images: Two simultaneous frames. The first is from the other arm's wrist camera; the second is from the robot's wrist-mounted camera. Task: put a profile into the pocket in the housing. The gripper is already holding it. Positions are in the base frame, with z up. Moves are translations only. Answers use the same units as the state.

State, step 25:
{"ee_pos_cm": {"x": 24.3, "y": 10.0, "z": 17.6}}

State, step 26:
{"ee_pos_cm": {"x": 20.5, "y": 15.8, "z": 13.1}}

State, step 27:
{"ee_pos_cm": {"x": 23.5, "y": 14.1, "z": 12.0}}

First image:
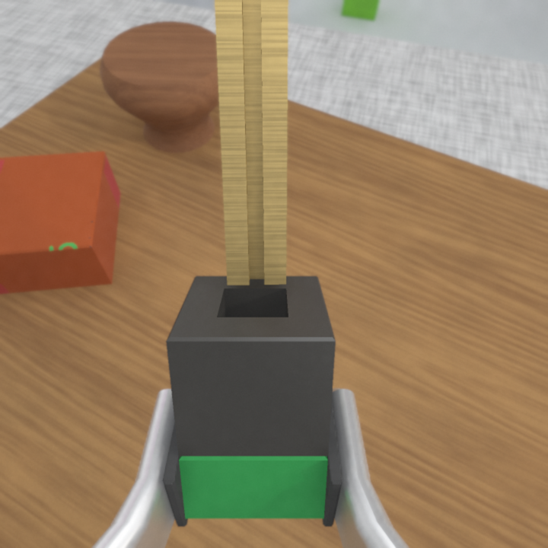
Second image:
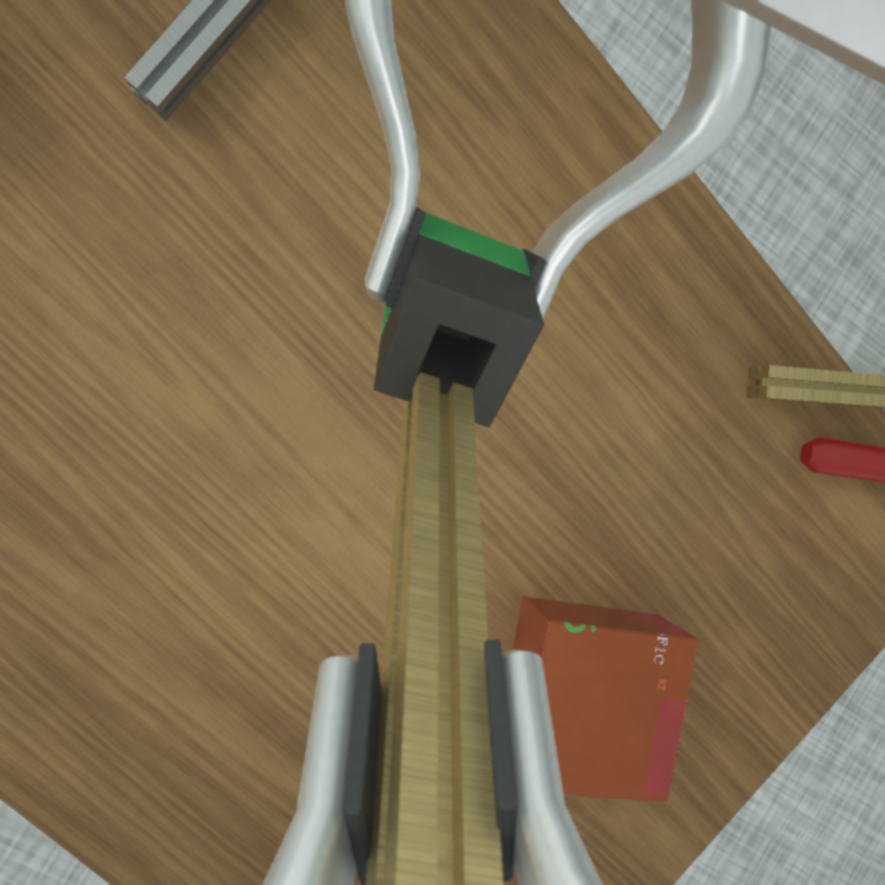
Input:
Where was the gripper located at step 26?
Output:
{"x": 20.5, "y": 15.8, "z": 13.1}

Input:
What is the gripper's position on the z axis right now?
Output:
12.0 cm

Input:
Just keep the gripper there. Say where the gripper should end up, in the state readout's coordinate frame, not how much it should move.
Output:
{"x": 23.5, "y": 14.1, "z": 12.0}
